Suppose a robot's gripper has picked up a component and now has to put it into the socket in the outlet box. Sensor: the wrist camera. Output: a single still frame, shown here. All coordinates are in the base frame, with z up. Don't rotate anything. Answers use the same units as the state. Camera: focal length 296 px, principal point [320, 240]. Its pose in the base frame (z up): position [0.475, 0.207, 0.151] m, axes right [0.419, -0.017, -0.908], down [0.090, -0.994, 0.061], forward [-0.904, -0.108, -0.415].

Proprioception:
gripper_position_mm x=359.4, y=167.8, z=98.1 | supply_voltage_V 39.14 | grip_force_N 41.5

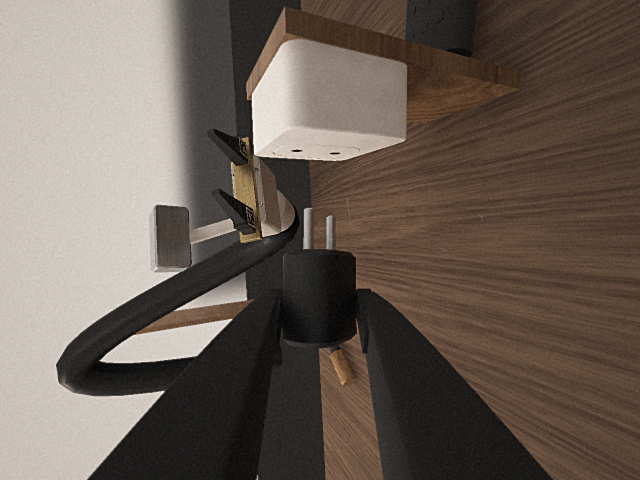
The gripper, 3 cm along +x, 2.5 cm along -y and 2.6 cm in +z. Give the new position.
x=389.4, y=142.8, z=124.1
